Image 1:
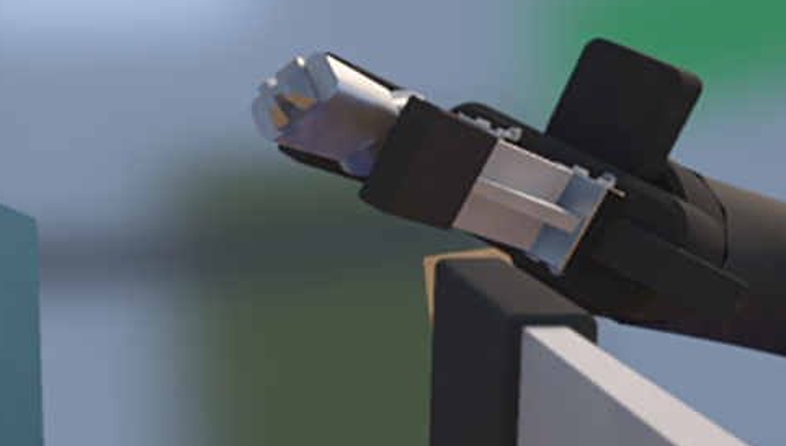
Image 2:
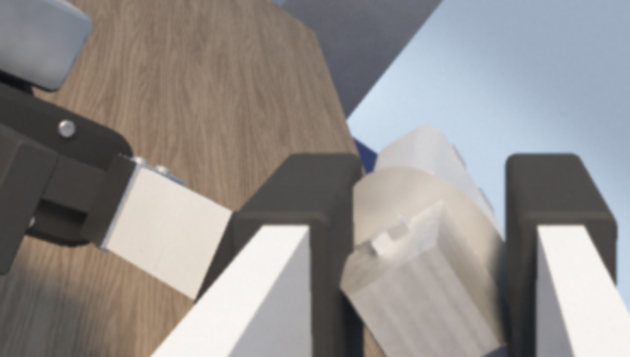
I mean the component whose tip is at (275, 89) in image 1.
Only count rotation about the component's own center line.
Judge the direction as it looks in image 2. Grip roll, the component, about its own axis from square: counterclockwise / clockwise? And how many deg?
counterclockwise, 32 degrees

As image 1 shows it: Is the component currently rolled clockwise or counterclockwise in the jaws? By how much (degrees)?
clockwise, 32 degrees

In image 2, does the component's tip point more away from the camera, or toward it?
away
